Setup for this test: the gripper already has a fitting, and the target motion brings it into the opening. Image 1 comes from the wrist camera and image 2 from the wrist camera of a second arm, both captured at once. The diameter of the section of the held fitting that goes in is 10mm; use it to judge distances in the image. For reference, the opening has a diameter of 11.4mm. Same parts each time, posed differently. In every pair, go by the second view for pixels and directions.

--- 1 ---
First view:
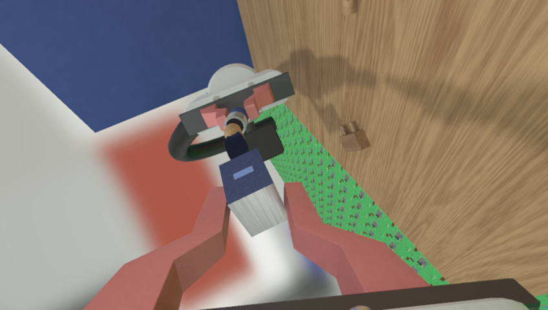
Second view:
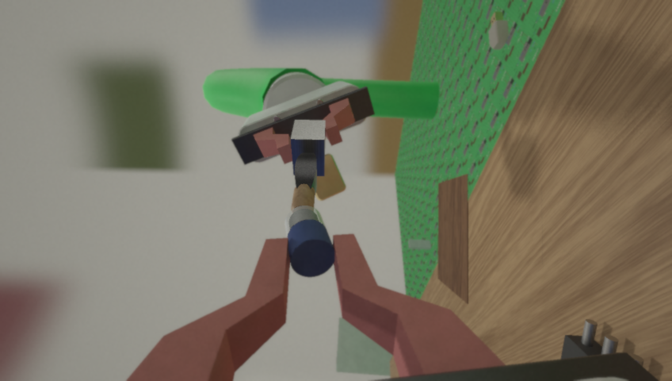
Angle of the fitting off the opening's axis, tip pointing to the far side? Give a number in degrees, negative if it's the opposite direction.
15
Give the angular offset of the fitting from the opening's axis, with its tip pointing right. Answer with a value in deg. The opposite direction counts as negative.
-15
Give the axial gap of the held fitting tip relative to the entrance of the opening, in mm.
12 mm

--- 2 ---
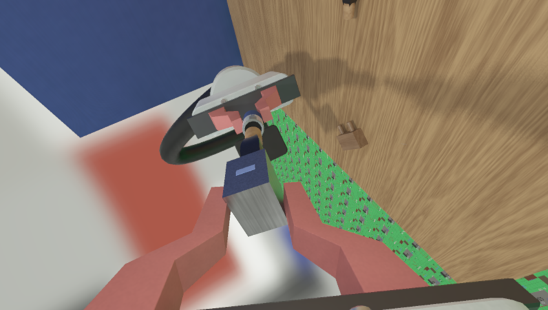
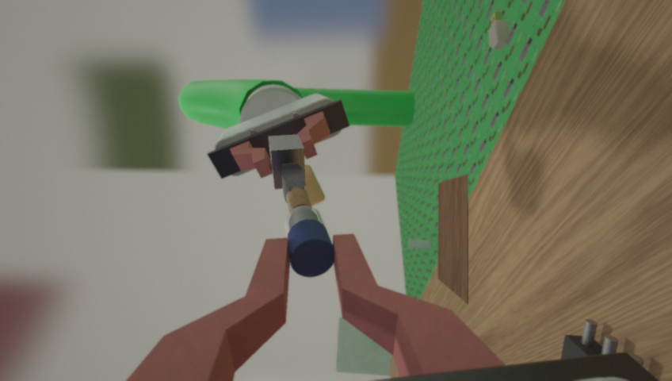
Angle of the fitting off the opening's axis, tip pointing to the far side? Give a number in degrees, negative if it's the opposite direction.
8
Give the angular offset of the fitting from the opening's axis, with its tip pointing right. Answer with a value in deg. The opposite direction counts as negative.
1
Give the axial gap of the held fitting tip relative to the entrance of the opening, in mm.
12 mm

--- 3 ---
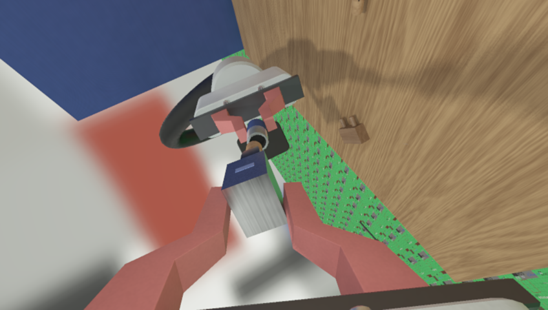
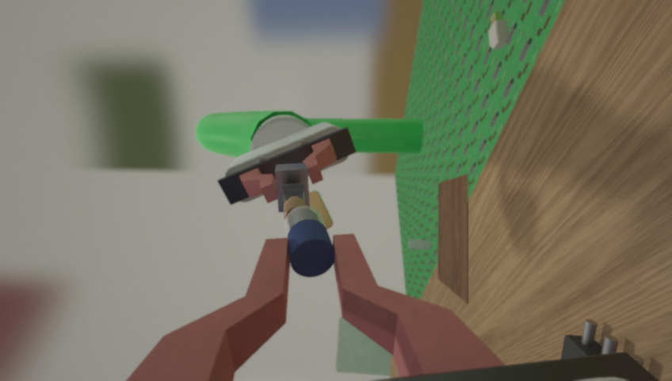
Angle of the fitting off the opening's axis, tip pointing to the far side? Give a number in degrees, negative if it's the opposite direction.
-9
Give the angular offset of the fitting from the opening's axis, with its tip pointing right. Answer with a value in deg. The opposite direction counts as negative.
-2
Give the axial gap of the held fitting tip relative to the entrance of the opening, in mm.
8 mm

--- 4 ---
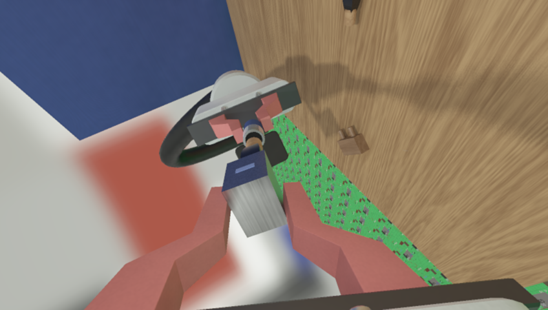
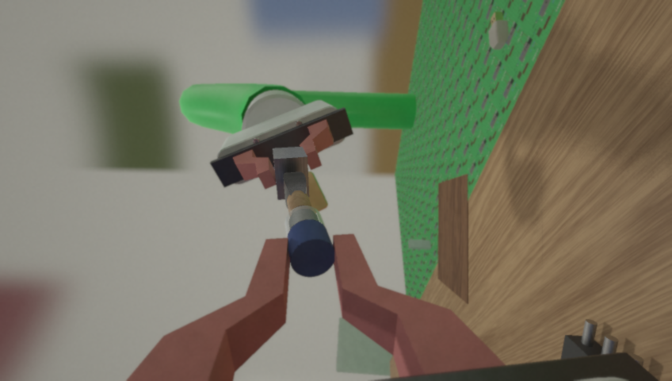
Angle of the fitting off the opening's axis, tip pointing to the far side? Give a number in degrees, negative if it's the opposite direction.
0
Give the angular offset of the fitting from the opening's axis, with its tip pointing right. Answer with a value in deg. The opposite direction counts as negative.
0
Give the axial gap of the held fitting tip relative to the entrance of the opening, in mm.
6 mm
